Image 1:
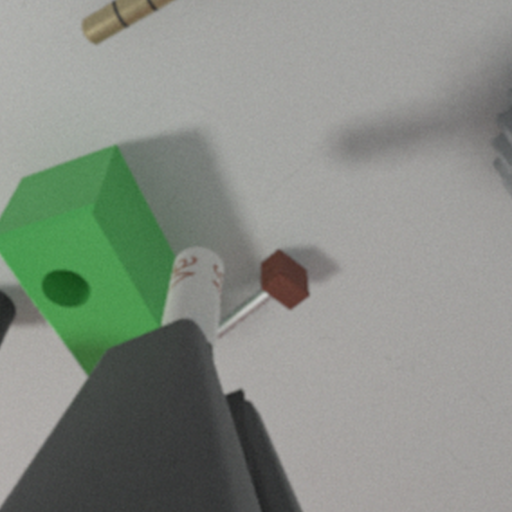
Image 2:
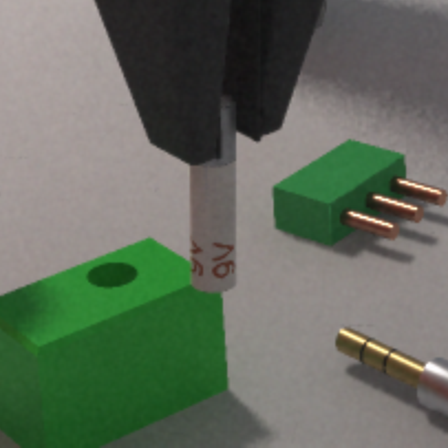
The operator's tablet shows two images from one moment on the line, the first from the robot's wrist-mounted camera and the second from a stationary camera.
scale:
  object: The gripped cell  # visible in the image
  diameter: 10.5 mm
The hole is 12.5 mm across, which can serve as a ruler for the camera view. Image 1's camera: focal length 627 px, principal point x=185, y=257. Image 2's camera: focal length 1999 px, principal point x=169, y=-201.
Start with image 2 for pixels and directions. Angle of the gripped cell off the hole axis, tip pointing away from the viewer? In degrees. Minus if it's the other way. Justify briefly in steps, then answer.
Tip at x=213, y=283
20 mm back along its center line: x=212, y=201
If it were straight, that would be at x=208, y=202
The difference has a component of 1.5 px away from the viewer
At about 2.02 px/mm, that's 1.5 / 2.02 = 0.7 mm
Its tail end leans asin(0.7 / 20) = 2° that way, so its tip points toward the viewer
Answer: -2

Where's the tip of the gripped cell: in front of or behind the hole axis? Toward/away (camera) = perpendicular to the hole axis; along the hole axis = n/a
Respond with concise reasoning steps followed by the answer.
Image 2: tip at x=213, y=283, hole at x=112, y=274
Image 1: tip at x=198, y=266, hole at x=66, y=289
Let g be the gap along the axis, d the offset away from image 2's camera, and s the offset to the right in image 2
s ≈ 23.5 mm
In image 2 it looks -4.0 mm out along the axis: 0.88 g + 0.47 d - 0.01 s = -4.0
In image 1 it looks 24.8 mm across the axis (right is positive): -0.98 d - 0.19 s = 24.8
Solving: g = 11.7 mm, d = -29.9 mm
Answer: in front
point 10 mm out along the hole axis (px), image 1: x=56, y=316
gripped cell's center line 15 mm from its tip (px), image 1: x=192, y=310
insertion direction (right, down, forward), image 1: [0.07, -0.60, 0.79]
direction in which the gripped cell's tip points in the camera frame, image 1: [0.10, -0.55, 0.83]
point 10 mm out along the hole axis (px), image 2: x=109, y=237
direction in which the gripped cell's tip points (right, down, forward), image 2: [0.01, 0.98, 0.22]
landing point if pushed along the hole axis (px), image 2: x=217, y=329
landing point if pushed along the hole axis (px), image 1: x=201, y=235

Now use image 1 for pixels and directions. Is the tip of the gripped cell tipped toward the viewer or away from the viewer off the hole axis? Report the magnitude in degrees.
away, 3°
